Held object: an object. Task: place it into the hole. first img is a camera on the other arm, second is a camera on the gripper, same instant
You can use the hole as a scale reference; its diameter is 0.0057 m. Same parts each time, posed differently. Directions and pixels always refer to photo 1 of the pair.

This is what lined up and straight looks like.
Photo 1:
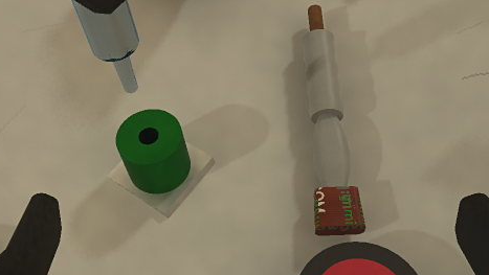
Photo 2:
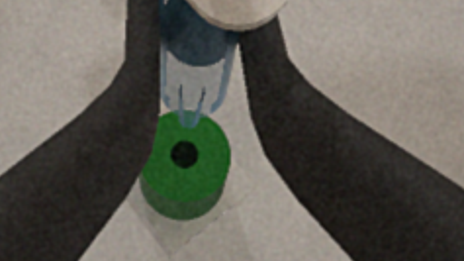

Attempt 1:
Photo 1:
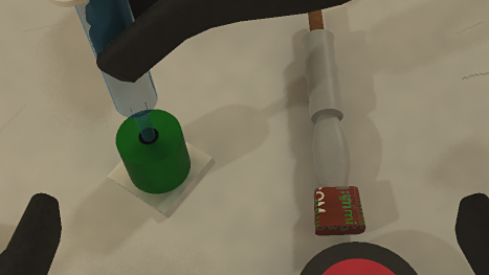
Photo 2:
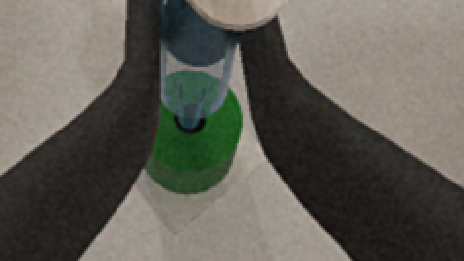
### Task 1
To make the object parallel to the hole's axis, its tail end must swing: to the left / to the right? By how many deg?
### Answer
0°
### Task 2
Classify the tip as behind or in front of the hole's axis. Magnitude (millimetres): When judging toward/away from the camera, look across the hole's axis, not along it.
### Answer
0 mm
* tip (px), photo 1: (149, 136)
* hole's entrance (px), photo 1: (148, 136)
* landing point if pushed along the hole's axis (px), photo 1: (149, 136)
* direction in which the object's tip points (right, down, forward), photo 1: [0.11, 0.53, 0.84]
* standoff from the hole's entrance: 0 mm
